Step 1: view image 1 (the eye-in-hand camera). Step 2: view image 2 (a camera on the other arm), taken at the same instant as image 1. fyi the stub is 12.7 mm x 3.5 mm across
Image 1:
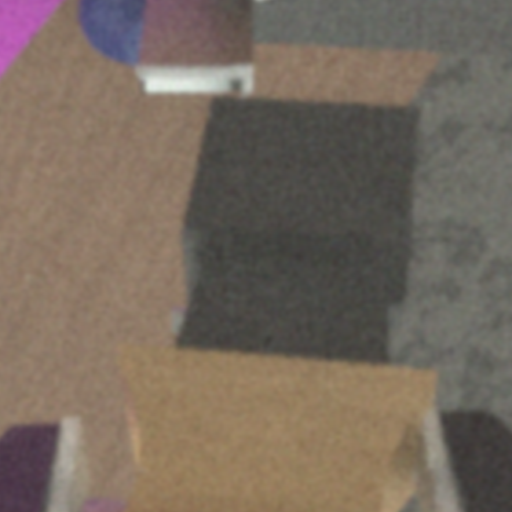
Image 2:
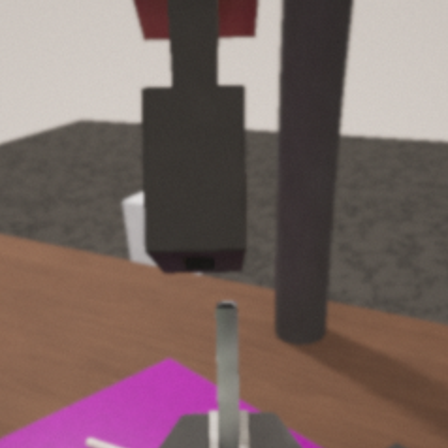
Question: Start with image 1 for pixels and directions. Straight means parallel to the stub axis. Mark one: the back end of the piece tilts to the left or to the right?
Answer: left

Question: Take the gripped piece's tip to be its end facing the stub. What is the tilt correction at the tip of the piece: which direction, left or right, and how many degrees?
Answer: Left, 5°

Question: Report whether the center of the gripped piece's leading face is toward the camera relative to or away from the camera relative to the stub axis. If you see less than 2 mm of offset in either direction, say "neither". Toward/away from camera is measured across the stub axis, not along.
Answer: away

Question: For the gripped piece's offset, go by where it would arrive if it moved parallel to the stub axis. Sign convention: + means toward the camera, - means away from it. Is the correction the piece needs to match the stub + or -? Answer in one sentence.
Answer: The correction is +.

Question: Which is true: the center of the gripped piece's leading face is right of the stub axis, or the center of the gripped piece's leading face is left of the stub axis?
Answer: right

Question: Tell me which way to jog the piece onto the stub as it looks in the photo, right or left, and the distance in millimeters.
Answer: Left, 13 millimeters

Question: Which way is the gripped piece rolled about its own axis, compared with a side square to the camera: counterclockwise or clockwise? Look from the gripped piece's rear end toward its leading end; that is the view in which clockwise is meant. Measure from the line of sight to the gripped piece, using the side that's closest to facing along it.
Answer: counterclockwise
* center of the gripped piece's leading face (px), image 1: [312, 146]
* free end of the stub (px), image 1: [194, 84]
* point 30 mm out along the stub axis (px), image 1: [176, 284]
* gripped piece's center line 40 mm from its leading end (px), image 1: [271, 440]
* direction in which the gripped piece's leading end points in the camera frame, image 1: [0.15, -0.79, 0.59]
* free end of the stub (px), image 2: [226, 302]
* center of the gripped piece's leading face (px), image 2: [199, 263]
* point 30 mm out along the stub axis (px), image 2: [222, 110]
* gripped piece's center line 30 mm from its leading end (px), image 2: [195, 46]
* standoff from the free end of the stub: 6 mm
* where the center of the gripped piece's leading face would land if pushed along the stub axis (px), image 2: [200, 305]
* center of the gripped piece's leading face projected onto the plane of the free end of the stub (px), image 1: [312, 111]

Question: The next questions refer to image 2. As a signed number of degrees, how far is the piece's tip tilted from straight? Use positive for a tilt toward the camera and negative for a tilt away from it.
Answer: +5°

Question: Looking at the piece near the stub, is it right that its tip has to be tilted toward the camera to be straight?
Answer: No

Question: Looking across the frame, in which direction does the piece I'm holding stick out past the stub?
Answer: To the left.
